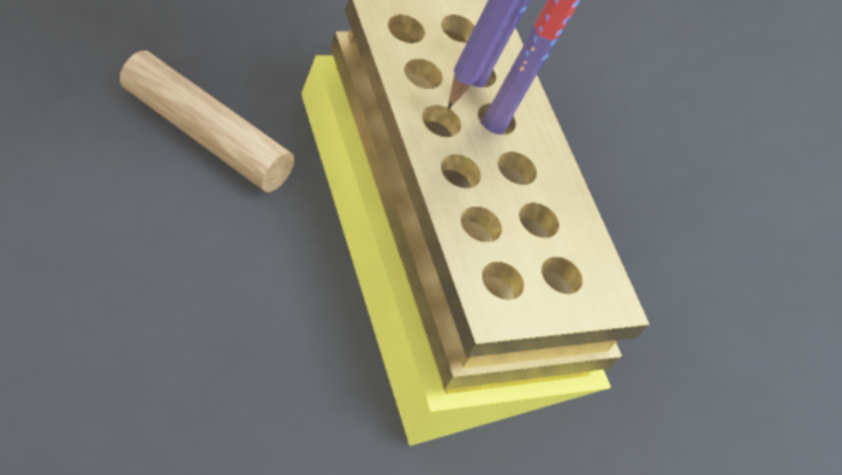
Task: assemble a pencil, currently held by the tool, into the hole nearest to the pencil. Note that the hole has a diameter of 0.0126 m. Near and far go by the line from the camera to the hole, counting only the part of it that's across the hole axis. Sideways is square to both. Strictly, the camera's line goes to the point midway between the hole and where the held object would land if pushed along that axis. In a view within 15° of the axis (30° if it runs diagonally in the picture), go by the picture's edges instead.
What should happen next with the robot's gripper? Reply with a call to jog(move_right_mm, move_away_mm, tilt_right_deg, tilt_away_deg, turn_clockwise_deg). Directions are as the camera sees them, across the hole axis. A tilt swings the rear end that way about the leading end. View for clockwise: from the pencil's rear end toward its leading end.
jog(-0.1, 0.0, 0, 0, 0)

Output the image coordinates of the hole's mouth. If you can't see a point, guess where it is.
(441, 121)

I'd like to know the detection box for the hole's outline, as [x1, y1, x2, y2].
[421, 104, 461, 137]

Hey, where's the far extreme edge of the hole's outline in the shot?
(448, 107)

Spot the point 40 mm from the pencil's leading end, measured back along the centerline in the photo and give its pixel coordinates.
(495, 16)

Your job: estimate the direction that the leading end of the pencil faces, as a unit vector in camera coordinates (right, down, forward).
[-0.28, 0.64, 0.72]

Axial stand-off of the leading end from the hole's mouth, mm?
5.8 mm

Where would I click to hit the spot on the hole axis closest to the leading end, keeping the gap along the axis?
(448, 108)

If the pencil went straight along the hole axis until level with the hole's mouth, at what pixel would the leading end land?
(441, 121)
